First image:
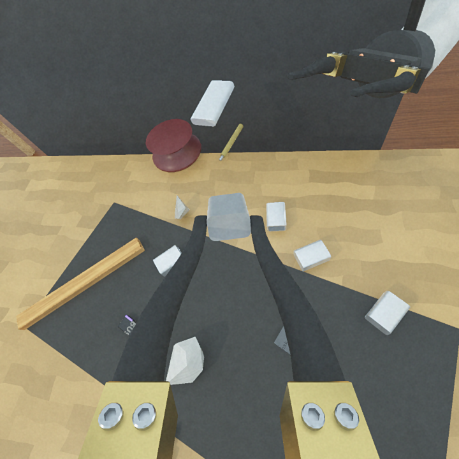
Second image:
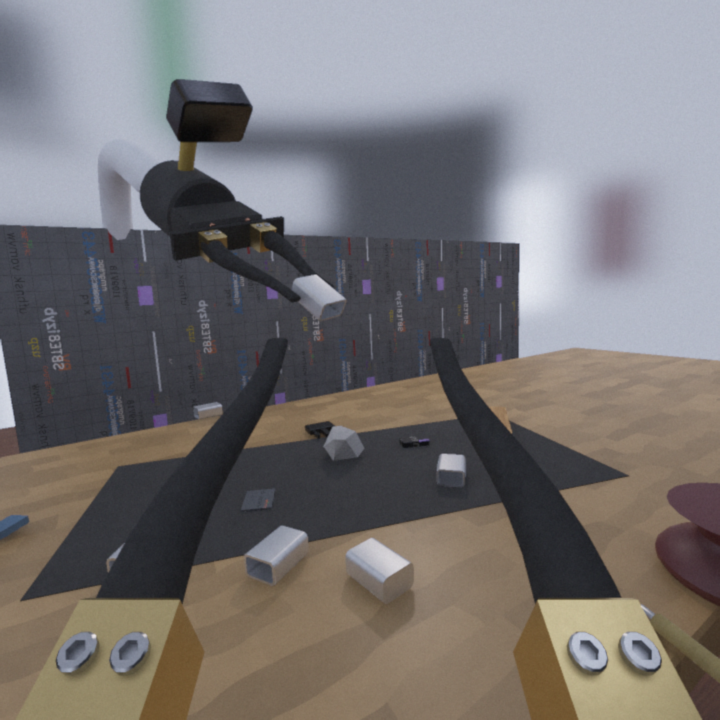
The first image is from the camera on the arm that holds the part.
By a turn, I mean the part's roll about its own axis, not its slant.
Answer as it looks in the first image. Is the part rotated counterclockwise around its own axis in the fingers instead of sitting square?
yes
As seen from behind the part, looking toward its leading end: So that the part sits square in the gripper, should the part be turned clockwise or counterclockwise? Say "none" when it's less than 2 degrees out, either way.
clockwise
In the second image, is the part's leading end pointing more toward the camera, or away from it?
toward
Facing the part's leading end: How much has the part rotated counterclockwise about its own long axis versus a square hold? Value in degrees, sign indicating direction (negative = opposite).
-6.6
